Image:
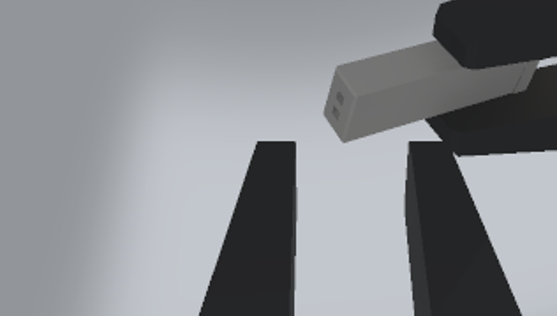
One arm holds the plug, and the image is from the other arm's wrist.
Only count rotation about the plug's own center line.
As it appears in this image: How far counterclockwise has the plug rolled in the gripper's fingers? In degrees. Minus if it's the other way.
-14
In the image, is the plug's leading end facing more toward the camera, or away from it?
Toward
